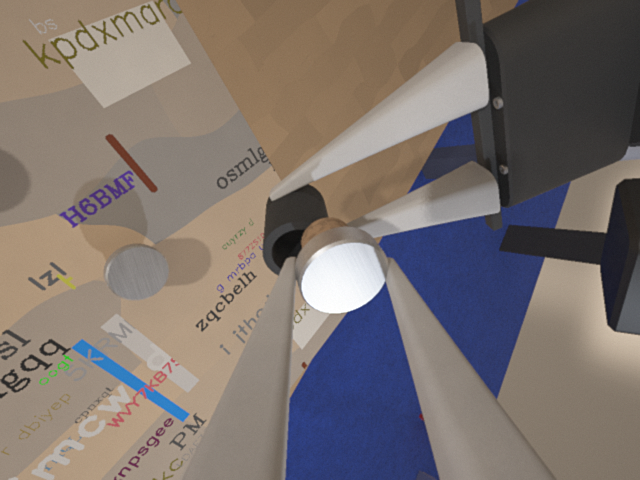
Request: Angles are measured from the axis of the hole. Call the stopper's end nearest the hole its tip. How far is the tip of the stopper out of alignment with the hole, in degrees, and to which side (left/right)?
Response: 7.7 degrees, left
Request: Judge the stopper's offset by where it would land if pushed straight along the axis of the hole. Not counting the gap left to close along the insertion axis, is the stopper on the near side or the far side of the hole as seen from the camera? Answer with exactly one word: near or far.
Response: near
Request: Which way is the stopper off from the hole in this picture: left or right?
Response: right
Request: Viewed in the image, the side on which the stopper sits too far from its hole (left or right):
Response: Right
